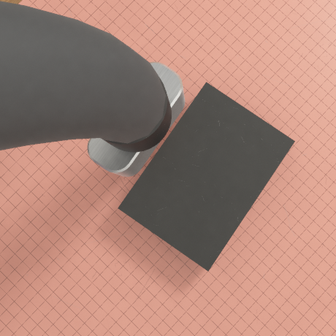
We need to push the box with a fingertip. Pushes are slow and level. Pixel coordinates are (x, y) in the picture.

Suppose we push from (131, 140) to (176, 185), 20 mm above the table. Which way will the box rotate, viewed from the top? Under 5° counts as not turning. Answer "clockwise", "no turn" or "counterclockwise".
counterclockwise
